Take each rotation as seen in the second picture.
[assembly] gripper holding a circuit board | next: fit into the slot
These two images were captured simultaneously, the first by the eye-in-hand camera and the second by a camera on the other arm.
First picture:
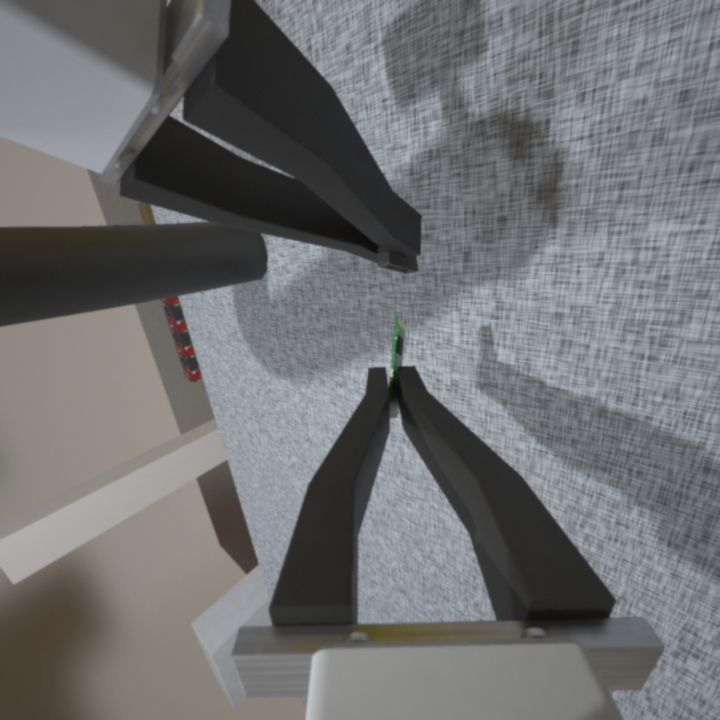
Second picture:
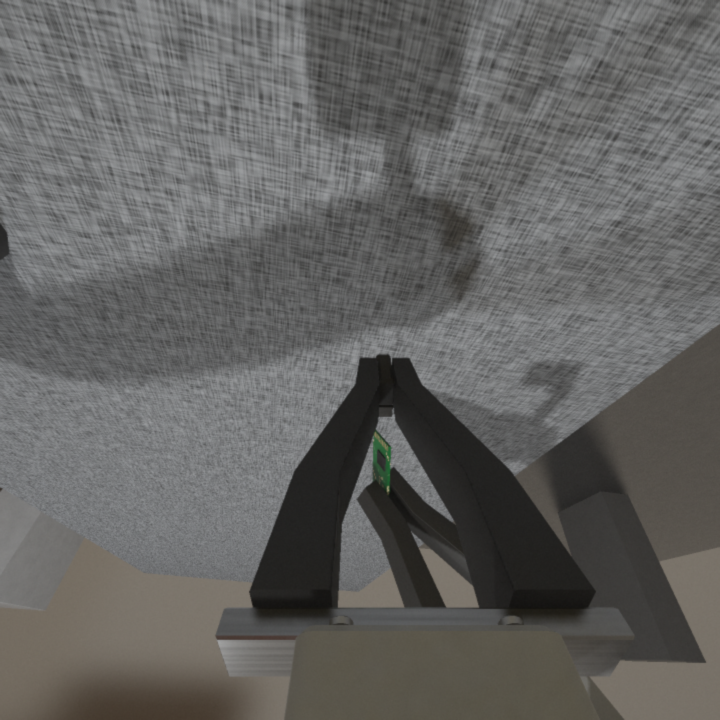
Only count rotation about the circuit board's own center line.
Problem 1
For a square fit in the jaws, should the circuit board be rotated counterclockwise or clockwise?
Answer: counterclockwise
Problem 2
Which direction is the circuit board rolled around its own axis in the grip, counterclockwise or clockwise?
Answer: clockwise
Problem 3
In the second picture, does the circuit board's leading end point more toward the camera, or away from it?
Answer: toward
